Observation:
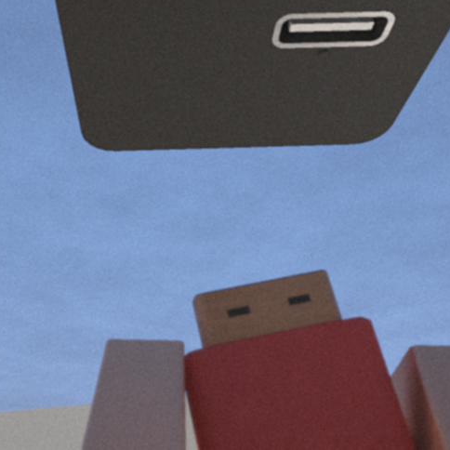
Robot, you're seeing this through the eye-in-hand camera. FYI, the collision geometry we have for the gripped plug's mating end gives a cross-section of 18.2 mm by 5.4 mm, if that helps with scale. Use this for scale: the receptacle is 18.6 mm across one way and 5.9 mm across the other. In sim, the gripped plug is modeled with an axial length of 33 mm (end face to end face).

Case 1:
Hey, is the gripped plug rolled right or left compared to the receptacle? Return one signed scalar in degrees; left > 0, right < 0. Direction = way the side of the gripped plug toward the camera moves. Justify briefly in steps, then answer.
Across its tip, its midline runs from [192, 298] to [323, 273]
Matched to the receptacle, that would run from [192, 298] to [323, 273]
So it's rolled about 0°
So: 0
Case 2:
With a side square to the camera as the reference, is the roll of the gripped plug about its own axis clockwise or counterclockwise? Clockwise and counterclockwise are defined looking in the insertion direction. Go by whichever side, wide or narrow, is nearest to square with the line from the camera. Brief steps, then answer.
Across its tip, its midline runs from [192, 298] to [323, 273]
Square to the camera, that would run from [193, 301] to [325, 269]
So it's rolled about 14° clockwise
So: Clockwise
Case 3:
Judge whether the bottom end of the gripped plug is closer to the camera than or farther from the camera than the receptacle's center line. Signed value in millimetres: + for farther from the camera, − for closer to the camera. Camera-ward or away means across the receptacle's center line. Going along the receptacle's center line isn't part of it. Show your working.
Tip at [258, 285], receptacle at [332, 30]
Gap along the axis ≈ 47.0 mm
Pushed straight in, it lands at [225, 32]
Its miss has a component of 25.2 px closer to the camera
Scale that way ≈ 4.09 px/mm
Offset = 25.2 / 4.09 = 6.2 mm
So: -6.2
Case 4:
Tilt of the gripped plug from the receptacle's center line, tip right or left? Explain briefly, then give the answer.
Tip at [258, 285]
10 mm back along its center line: [278, 361]
If it were straight, that would be at [268, 361]
The difference has a component of 9.0 px right
At about 7.97 px/mm, that's 9.0 / 7.97 = 1.1 mm
Its tail end leans asin(1.1 / 10) = 6° that way, so its tip points left
So: Left
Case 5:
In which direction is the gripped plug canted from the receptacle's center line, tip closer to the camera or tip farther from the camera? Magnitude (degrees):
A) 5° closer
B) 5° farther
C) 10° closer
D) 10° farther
C
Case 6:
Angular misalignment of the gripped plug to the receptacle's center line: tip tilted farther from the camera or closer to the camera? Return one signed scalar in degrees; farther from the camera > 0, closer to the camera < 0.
-10
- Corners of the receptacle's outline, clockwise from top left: [283, 18], [391, 15], [379, 41], [276, 43]
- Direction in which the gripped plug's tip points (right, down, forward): [-0.19, -0.91, 0.37]
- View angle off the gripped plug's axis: 79°
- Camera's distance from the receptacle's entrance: 10.8 cm
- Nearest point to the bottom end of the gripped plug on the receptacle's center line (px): [398, 281]
